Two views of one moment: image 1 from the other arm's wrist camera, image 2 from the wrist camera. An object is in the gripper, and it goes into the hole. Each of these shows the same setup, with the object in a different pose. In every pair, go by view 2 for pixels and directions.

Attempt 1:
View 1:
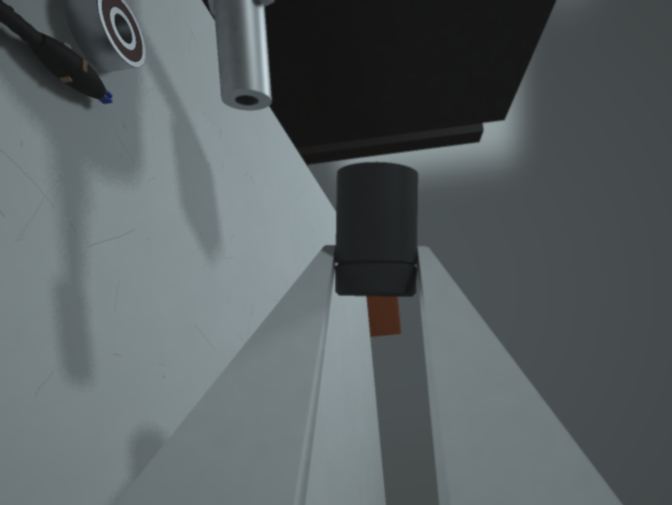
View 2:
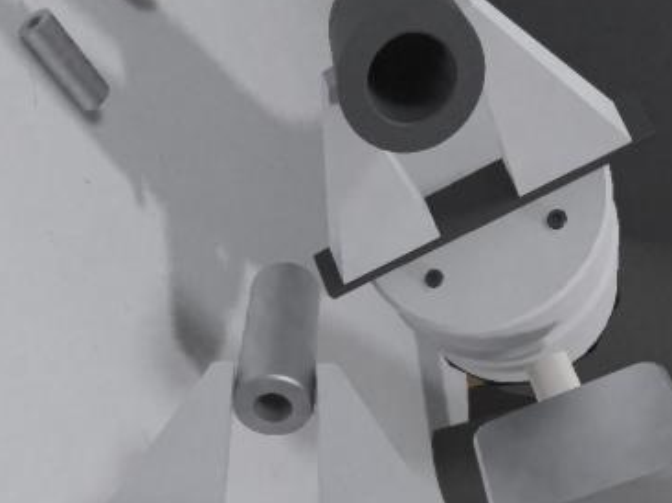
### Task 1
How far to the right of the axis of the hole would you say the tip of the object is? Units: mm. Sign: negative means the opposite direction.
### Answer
-23.2
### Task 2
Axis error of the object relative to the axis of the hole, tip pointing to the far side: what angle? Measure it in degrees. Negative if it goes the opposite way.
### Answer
-3
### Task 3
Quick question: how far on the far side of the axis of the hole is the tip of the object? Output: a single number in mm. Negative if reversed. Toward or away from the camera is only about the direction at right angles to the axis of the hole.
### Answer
25.1
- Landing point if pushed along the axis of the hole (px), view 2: (285, 256)

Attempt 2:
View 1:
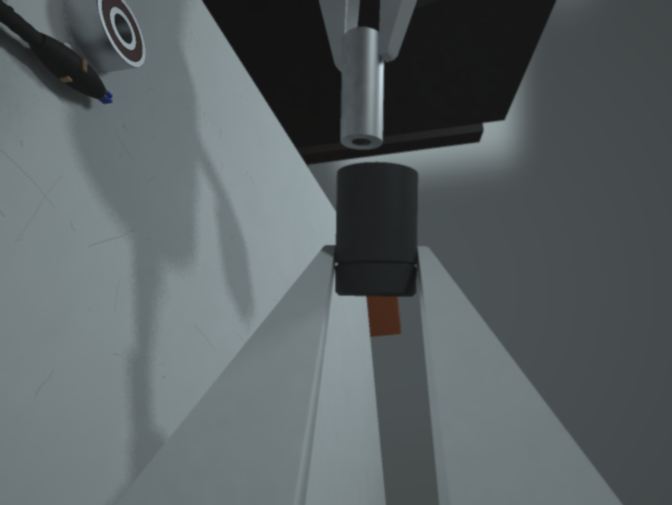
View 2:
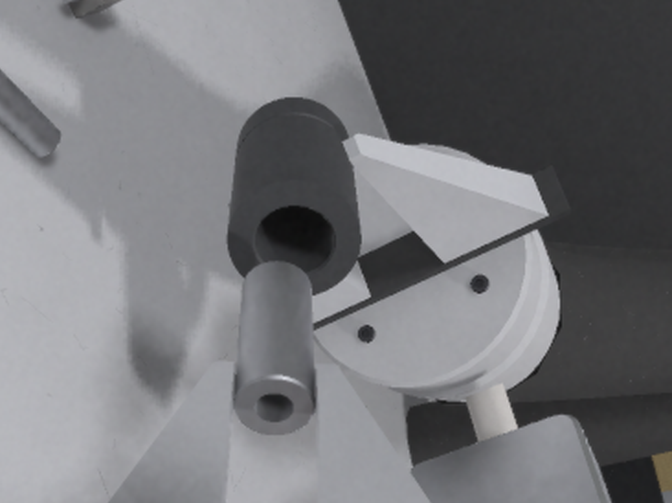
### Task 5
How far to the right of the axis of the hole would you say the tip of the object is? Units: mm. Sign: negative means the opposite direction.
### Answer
-2.7
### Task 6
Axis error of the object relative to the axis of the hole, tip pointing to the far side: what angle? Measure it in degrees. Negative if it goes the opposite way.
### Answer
0
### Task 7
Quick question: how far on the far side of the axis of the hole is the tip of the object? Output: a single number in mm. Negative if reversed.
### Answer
3.9
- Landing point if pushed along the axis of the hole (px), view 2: (277, 263)

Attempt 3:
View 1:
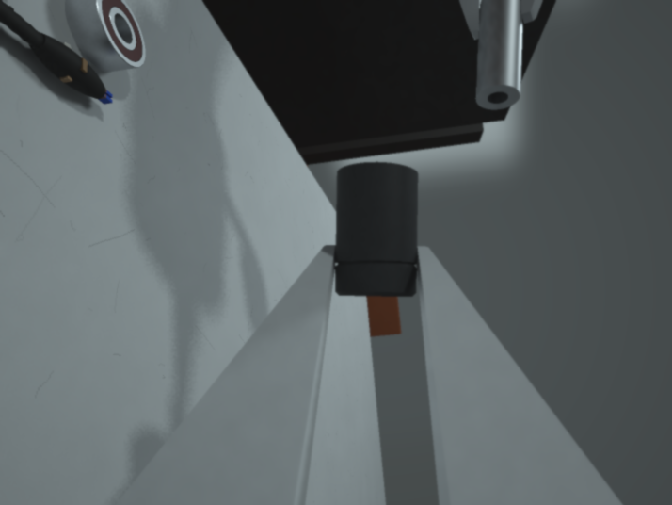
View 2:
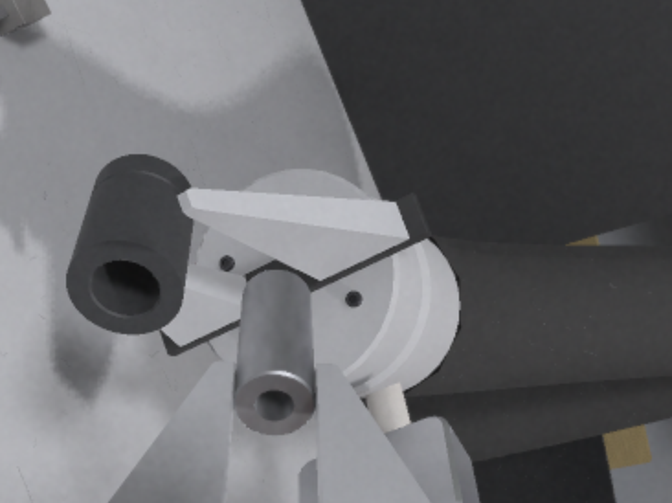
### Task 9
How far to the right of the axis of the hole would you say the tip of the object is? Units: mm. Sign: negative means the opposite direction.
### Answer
26.0
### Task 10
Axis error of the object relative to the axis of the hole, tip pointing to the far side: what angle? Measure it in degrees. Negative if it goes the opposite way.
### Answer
6
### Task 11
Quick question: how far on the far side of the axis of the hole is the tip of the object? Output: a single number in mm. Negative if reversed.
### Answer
-17.4
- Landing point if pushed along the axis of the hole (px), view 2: (277, 232)

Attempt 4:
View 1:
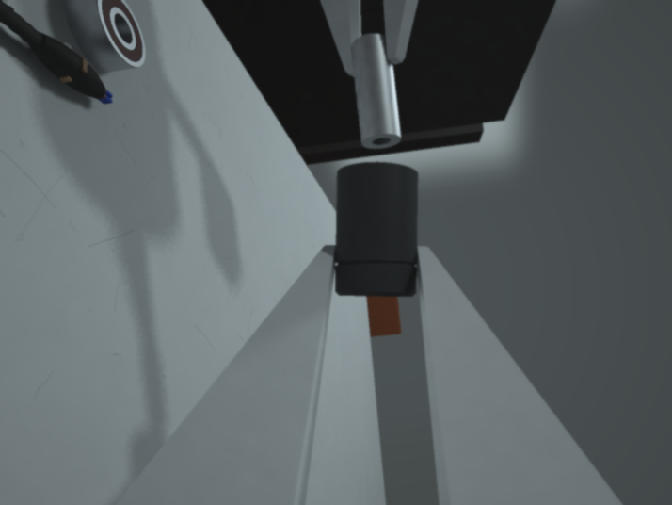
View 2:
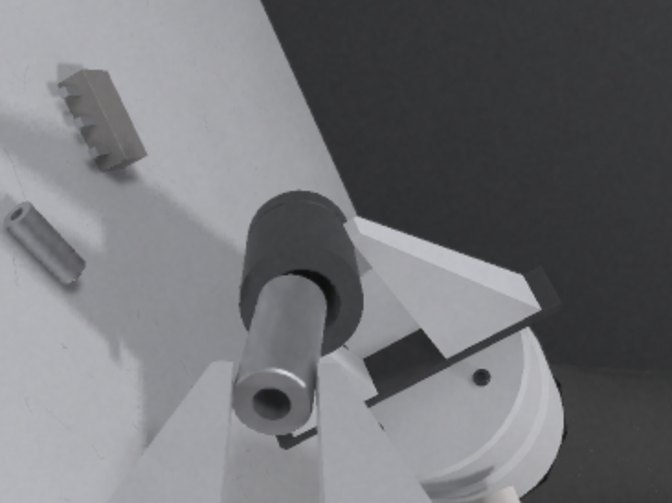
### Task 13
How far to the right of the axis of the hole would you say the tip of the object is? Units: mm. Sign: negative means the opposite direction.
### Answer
-1.6
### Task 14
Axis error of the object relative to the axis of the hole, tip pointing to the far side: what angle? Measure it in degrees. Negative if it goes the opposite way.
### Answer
-4
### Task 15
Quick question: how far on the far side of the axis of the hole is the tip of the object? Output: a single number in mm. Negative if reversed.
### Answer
-4.6
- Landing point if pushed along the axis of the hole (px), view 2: (291, 280)
